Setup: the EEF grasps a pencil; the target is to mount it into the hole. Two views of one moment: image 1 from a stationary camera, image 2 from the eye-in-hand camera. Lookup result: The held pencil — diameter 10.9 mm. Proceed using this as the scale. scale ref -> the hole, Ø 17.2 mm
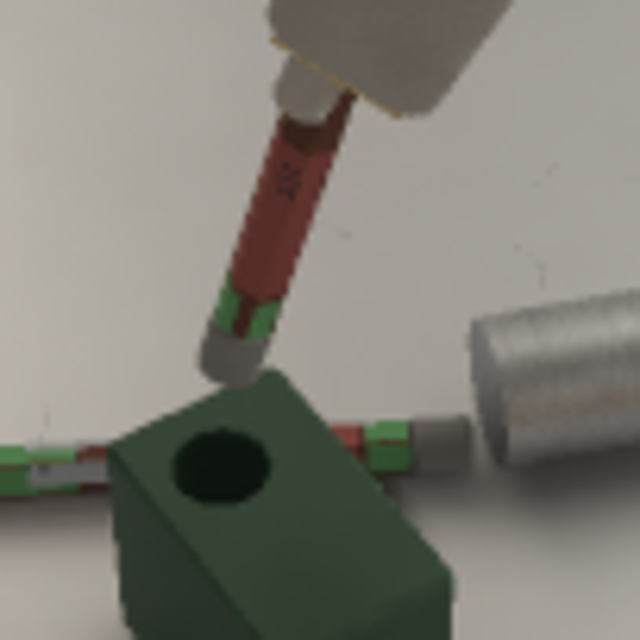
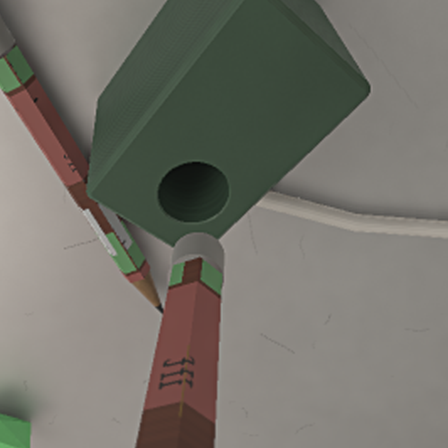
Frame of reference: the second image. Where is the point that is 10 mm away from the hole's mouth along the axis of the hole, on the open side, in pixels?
[196, 219]

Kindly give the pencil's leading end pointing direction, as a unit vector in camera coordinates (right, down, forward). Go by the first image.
[-0.24, 0.68, 0.69]

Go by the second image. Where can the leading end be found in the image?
[198, 254]

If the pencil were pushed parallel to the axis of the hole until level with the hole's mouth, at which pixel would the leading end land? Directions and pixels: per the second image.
[191, 187]

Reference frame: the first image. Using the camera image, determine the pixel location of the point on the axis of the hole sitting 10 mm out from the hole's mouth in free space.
[218, 428]

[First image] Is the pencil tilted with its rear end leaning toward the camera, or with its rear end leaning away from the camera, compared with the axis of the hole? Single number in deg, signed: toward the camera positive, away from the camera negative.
-1

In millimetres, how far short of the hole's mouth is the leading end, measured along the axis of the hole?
25.1 mm

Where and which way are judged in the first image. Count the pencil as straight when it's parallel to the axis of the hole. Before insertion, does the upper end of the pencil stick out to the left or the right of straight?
right

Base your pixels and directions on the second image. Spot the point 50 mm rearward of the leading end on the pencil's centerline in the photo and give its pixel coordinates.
[178, 412]

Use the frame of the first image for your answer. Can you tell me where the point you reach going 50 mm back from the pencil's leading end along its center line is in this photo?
[301, 152]

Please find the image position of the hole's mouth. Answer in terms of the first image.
[220, 466]

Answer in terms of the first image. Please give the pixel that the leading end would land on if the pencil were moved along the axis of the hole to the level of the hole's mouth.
[232, 466]

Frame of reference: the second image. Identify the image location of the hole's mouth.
[193, 194]

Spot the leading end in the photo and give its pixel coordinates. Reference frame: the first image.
[226, 369]

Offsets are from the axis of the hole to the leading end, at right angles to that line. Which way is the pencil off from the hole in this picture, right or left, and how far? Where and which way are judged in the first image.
Right, 2.1 mm

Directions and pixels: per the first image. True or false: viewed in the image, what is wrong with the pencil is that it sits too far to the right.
True
